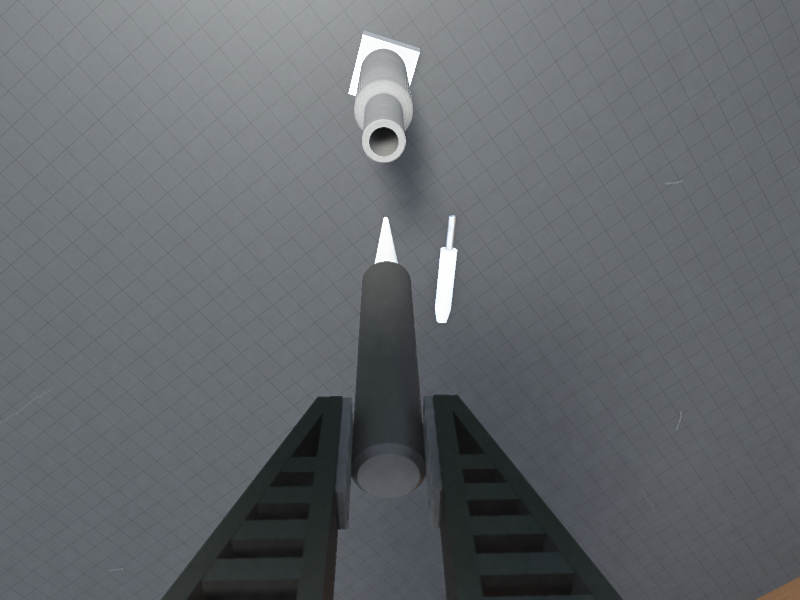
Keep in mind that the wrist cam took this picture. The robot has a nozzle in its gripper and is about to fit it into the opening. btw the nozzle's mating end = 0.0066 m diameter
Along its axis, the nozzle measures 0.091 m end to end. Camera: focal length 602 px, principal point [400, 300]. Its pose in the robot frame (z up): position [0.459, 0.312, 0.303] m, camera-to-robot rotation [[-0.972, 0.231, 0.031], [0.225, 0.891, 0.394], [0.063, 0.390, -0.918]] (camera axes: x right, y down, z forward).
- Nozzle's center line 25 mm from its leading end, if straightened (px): [386, 261]
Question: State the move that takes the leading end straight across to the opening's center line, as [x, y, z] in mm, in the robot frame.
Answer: [-2.6, -13.4, 1.8]
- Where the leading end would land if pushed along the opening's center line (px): [385, 186]
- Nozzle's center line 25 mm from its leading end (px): [386, 261]
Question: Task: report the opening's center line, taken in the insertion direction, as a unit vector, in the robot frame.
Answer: [-0.07, -0.12, -0.99]
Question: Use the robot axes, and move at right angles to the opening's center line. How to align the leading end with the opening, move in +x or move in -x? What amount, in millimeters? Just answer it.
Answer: 2.6 mm -x
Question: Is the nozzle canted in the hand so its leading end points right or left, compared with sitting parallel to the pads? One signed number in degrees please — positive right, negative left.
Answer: 0
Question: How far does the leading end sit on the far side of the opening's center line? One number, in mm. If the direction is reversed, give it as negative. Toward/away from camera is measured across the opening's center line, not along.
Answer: 13.7
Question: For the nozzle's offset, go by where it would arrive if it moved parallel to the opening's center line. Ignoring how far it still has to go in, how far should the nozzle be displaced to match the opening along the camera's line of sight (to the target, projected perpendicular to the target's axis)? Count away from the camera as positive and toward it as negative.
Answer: -13.7 mm
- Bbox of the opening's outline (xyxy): [369, 127, 398, 156]
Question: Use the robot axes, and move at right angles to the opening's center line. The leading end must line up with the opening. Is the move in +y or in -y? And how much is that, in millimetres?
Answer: 13.4 mm -y
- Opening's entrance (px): [383, 141]
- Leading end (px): [385, 219]
